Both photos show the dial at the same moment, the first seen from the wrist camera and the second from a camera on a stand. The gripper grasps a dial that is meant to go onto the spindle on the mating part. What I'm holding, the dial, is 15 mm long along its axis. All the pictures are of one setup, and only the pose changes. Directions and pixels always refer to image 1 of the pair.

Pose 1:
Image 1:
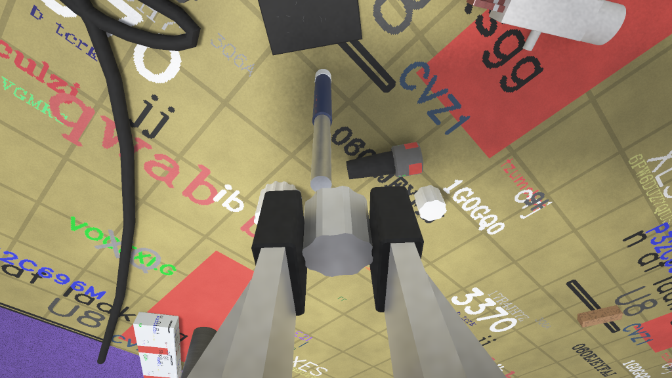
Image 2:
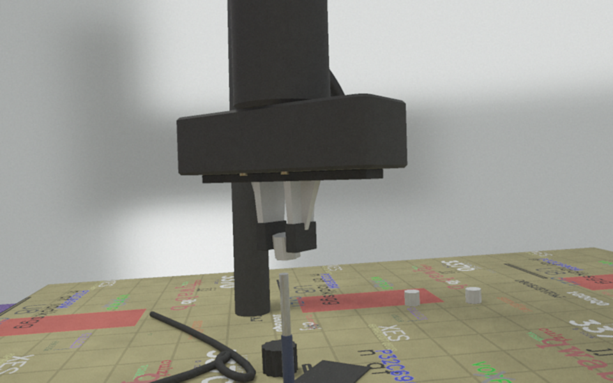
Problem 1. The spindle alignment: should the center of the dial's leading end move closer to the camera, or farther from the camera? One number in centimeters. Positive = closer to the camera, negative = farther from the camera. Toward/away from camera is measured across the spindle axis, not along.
0.0
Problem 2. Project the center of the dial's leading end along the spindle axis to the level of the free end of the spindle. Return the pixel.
(335, 183)
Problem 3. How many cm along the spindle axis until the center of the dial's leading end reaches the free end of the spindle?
1.1 cm

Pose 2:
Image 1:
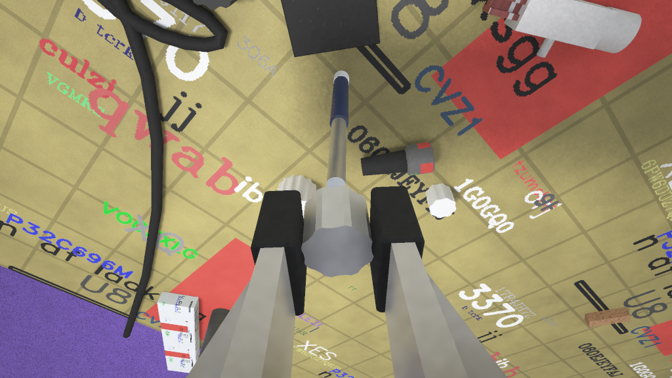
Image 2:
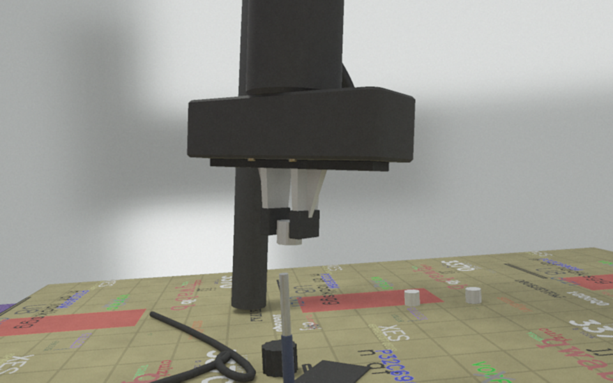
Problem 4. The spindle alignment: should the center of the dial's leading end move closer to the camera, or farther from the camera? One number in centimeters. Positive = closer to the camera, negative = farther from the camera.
-0.6
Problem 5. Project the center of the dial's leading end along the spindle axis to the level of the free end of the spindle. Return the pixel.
(338, 168)
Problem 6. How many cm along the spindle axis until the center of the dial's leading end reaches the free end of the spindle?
1.9 cm

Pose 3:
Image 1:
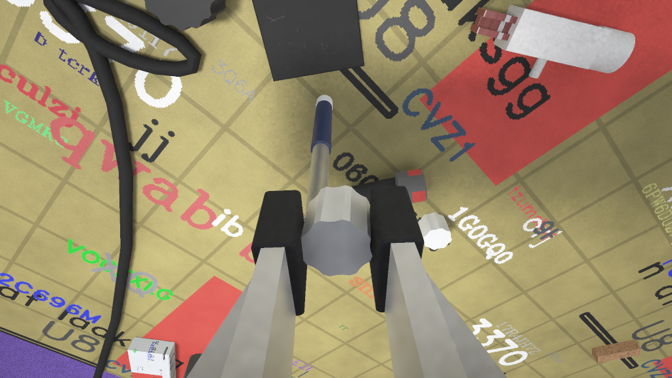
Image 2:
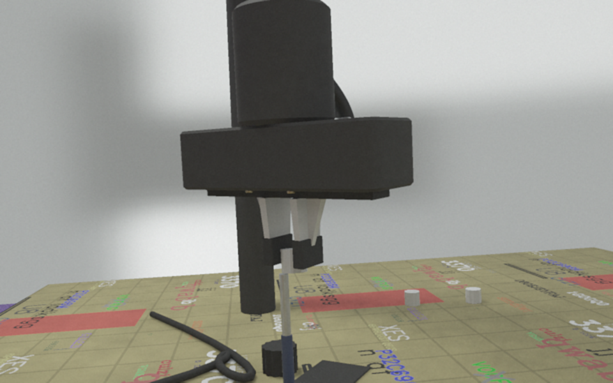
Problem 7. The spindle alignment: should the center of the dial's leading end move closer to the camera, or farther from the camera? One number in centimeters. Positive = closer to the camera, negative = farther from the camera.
-0.4
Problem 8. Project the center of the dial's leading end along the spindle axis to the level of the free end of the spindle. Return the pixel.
(339, 209)
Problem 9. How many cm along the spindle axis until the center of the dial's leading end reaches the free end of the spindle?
0.1 cm
